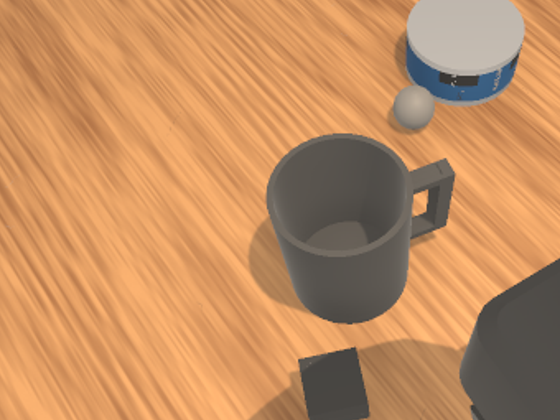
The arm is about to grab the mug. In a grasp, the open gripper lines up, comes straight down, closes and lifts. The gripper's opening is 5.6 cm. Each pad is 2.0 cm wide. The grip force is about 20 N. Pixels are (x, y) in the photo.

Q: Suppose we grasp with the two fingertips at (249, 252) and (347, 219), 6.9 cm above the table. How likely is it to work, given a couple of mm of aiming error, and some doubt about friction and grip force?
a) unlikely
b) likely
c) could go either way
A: b
